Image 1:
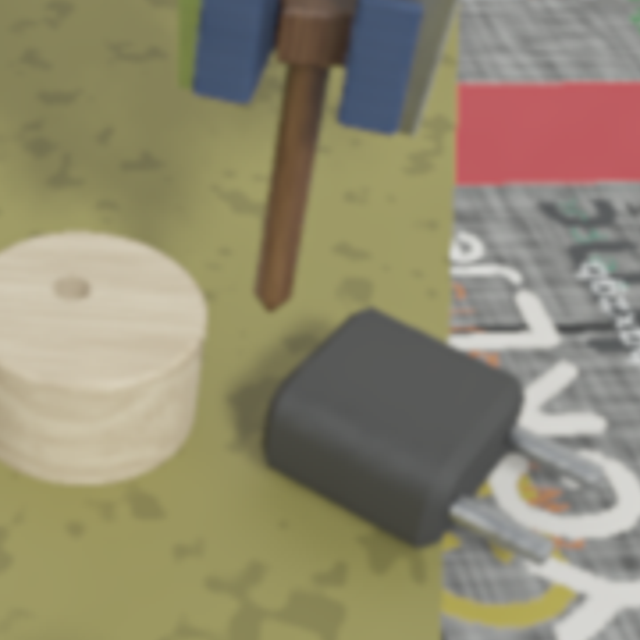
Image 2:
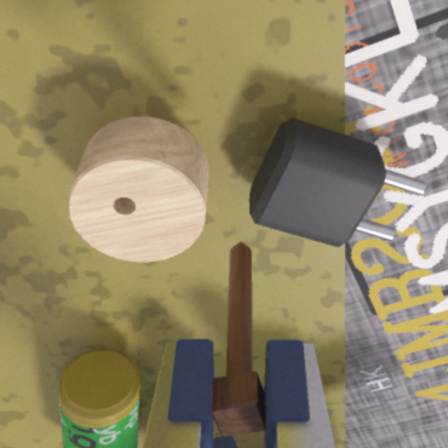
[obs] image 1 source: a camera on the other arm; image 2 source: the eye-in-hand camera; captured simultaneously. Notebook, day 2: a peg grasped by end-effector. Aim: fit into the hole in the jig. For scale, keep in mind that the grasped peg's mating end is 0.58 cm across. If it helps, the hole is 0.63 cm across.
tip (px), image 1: (269, 310)
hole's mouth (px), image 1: (71, 288)
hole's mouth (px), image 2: (124, 206)
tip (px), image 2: (240, 243)
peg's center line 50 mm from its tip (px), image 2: (239, 416)
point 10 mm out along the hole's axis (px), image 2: (118, 230)
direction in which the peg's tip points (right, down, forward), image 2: [-0.01, -0.55, 0.84]
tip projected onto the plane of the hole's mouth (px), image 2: (241, 221)
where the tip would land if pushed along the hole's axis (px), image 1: (262, 356)
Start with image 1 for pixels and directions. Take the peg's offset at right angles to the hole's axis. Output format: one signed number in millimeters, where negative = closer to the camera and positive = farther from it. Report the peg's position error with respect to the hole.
-11.5
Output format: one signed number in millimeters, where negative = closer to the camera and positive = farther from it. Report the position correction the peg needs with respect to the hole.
11.5
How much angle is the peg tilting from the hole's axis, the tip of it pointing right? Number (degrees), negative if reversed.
0
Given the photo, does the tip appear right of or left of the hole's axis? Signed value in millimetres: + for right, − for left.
30.1
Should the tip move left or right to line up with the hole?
left
